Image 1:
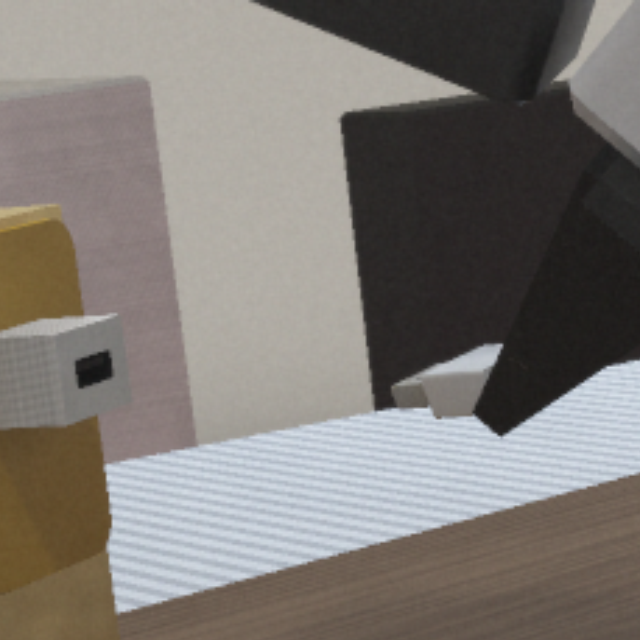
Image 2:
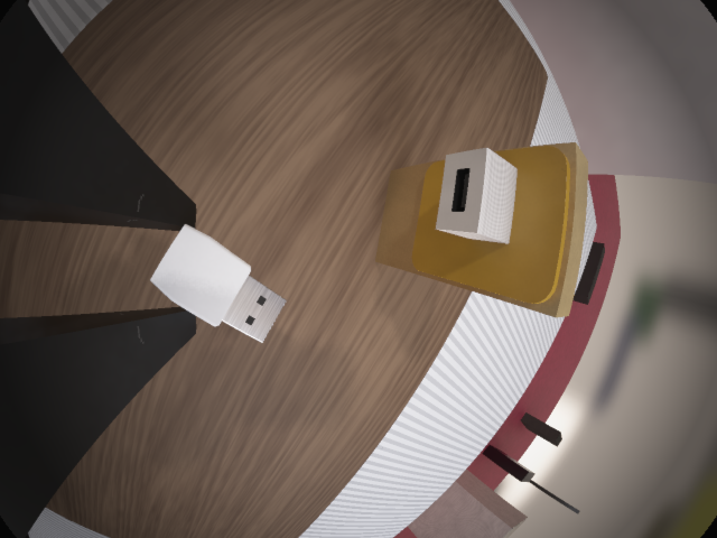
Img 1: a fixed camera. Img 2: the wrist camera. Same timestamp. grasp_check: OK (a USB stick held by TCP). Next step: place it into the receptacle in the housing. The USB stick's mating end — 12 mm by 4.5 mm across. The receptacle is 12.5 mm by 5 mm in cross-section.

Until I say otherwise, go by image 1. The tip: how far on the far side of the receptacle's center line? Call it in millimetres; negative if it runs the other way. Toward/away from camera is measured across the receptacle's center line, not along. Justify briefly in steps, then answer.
Image 1: tip at (418, 386), receptacle at (94, 369)
Image 2: tip at (271, 319), receptacle at (460, 189)
Let g be the gap along the axis, d the offset away from image 1's camera, and s the offset downward in image 1
s ≈ 6.0 mm
In image 1 it looks 57.4 mm out along the axis: 0.86 g + 0.5 d = 57.4
In image 2 it looks 42.6 mm across the axis (down is positive): 0.98 d + 0.21 s = 42.6
Solving: g = 42.2 mm, d = 42.2 mm
=> 42.2
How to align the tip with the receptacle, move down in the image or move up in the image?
up
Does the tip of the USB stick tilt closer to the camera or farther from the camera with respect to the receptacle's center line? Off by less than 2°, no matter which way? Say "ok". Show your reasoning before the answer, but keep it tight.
If it were straight, the USB stick would be seen about 65° from end-on
It's seen about 35° from end-on
Its tail end leans 65 - 35 = 30° closer to the camera, so its tip points farther from the camera
=> farther
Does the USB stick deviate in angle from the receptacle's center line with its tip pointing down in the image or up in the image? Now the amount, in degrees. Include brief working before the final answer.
Tip at (418, 386)
10 mm back along its center line: (451, 383)
If it were straight, that would be at (469, 384)
The difference has a component of 2.0 px up in the image
At about 5.67 px/mm, that's 2.0 / 5.67 = 0.4 mm
Its tail end leans asin(0.4 / 10) = 2° that way, so its tip points down in the image
=> down, 2°
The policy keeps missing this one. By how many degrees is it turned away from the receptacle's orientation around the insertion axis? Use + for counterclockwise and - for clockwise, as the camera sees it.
10°
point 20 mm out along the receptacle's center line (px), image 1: (196, 363)
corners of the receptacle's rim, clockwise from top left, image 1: (74, 360), (109, 349), (113, 377), (78, 389)
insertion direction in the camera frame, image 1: [-0.92, 0.00, 0.40]
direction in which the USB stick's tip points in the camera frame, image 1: [-0.60, -0.02, 0.80]
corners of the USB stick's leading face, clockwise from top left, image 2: (280, 297), (287, 300), (263, 343), (257, 338)
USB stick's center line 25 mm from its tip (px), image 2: (183, 263)
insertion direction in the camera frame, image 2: [0.88, 0.10, 0.47]
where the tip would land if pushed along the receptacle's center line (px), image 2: (407, 322)
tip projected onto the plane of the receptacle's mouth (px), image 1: (213, 396)
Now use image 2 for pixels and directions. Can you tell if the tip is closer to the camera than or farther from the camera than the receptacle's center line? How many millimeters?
farther, 13.3 mm
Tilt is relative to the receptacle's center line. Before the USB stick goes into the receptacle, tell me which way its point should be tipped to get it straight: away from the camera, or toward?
Toward
